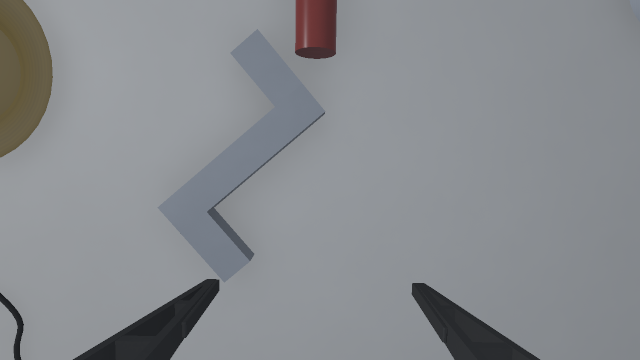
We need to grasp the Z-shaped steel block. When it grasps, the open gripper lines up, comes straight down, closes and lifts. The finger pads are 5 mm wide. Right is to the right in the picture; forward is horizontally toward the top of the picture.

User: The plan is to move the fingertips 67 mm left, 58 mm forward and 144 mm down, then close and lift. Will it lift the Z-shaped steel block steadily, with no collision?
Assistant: No.

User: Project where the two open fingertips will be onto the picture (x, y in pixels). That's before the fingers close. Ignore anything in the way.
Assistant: (190, 152) and (289, 154)

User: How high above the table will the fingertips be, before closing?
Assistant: 13 mm

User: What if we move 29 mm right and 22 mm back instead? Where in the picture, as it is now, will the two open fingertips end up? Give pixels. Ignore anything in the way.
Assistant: (285, 331) and (474, 335)

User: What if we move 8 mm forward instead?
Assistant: (219, 266) and (412, 270)

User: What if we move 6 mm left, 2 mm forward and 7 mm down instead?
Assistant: (210, 273) and (393, 277)
